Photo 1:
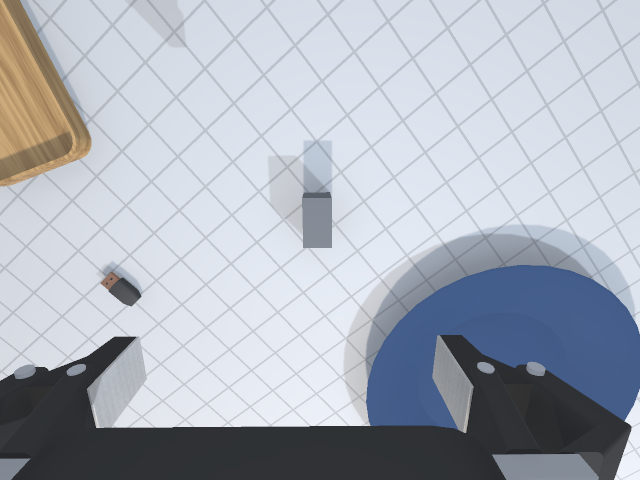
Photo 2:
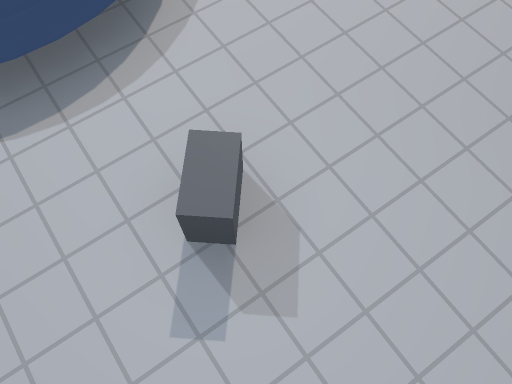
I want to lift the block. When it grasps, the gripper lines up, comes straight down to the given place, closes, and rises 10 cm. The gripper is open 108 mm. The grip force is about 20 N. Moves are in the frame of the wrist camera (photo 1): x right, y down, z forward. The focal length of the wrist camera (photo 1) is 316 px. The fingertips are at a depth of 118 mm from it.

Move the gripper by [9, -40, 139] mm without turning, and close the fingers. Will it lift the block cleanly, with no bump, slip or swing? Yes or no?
Yes

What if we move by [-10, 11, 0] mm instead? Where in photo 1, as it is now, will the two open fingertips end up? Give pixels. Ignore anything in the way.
[117, 389] and [408, 387]

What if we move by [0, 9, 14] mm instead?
[162, 368] and [422, 367]

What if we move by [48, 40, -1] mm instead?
[273, 467] and [565, 465]

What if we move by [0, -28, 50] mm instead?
[196, 270] and [400, 269]

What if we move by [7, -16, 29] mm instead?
[192, 298] and [425, 298]

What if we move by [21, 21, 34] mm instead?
[226, 376] and [451, 374]
